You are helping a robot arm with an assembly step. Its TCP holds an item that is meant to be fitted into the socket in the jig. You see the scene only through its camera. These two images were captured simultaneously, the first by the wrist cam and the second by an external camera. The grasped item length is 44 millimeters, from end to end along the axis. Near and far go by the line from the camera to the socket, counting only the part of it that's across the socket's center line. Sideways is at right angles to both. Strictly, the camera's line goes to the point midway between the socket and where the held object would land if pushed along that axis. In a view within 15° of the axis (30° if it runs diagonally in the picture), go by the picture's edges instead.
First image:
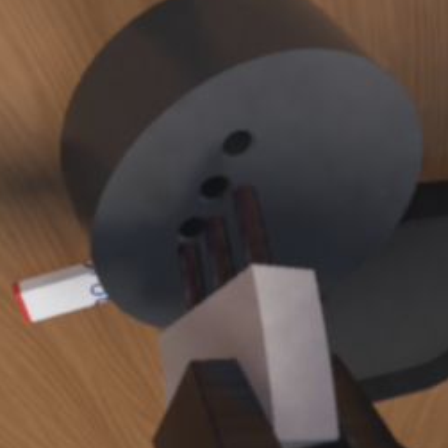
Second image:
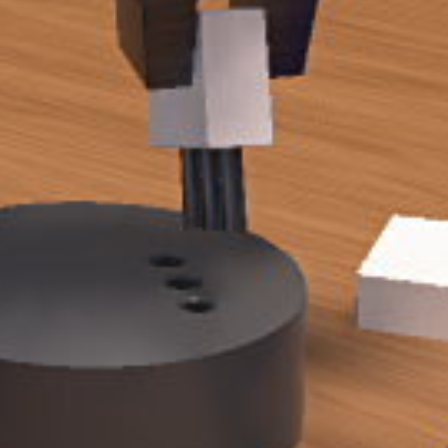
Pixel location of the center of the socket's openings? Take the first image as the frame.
x=215, y=189

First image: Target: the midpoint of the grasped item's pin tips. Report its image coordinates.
x=213, y=221

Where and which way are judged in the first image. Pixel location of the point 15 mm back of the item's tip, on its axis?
x=227, y=294

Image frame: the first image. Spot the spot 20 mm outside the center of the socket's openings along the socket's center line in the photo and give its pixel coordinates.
x=252, y=260

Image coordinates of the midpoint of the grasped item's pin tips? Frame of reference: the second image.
x=215, y=229

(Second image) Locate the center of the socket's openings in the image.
x=182, y=281

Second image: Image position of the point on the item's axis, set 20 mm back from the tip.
x=208, y=131

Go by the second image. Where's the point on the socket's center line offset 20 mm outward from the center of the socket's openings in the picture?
x=182, y=191

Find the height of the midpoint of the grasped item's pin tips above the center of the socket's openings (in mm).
11.6

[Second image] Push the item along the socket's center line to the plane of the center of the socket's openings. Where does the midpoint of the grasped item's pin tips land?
x=214, y=282

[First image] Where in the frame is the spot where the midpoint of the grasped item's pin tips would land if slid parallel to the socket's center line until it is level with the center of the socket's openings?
x=193, y=181

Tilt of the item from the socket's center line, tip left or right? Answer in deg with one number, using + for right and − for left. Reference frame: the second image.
3.8

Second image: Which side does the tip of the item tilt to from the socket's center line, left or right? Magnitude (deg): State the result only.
3.8° right

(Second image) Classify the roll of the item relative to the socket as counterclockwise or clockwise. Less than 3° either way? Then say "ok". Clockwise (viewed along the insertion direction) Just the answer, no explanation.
Counterclockwise

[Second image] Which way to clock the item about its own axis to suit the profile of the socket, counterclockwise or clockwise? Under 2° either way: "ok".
Clockwise

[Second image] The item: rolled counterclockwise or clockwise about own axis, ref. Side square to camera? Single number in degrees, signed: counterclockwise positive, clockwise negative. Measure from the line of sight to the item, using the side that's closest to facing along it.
18.7

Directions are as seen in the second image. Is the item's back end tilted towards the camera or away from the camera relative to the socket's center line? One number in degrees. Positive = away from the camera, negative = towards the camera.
19.0

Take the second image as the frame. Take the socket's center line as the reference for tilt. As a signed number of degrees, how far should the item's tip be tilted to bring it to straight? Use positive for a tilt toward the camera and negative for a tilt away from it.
-19.0°
